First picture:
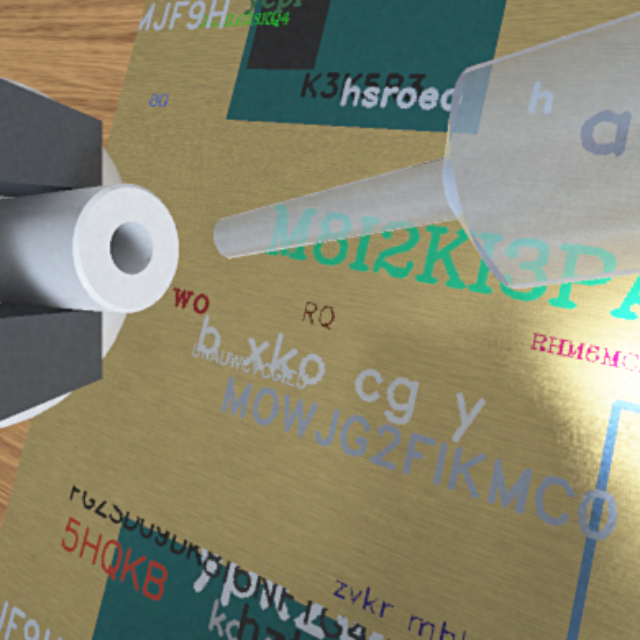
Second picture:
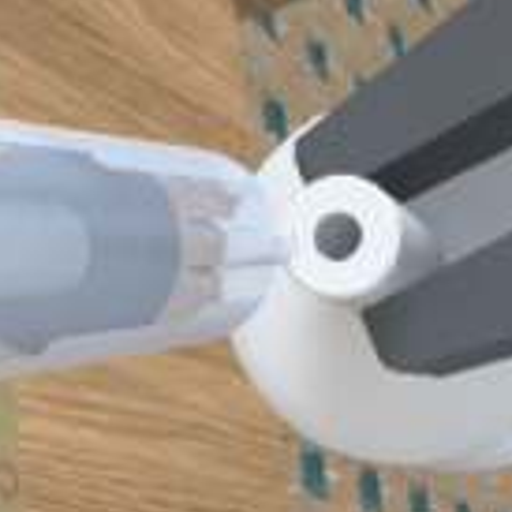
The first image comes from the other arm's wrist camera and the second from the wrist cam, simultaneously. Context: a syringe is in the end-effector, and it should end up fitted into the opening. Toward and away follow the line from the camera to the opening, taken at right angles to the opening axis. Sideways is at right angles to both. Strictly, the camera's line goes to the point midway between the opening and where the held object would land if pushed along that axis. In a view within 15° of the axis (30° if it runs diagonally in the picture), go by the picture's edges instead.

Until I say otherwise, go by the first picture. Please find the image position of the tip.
[227, 238]
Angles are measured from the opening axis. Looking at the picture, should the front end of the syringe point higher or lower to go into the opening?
higher
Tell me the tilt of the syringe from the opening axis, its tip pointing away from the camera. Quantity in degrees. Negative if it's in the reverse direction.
-4.2
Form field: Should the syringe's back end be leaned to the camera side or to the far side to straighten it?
The back end should be leaned 4.2° to the camera side.
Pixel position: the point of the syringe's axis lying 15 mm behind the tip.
[379, 204]
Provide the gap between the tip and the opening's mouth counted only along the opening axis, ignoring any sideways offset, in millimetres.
9
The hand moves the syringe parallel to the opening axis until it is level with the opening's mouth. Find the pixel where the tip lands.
[162, 240]
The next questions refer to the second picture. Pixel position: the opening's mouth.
[337, 236]
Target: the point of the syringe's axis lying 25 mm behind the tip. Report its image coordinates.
[182, 246]
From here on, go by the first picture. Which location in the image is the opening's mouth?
[132, 248]
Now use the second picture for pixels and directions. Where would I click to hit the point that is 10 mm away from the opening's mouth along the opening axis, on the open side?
[308, 218]
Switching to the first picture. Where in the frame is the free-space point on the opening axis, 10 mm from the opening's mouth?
[207, 246]
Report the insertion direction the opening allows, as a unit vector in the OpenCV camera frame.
[-0.74, 0.01, 0.68]
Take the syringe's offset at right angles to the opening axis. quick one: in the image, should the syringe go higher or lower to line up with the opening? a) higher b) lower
b
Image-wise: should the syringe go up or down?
Down
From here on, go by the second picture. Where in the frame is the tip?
[280, 244]
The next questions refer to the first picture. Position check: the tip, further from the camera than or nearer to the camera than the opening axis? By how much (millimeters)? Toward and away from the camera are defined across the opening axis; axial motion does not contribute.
4 mm further
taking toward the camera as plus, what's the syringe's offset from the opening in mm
-4 mm
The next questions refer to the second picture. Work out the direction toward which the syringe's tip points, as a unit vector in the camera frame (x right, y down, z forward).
[0.32, 0.00, 0.95]
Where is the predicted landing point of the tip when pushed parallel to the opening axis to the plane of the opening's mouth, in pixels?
[307, 259]
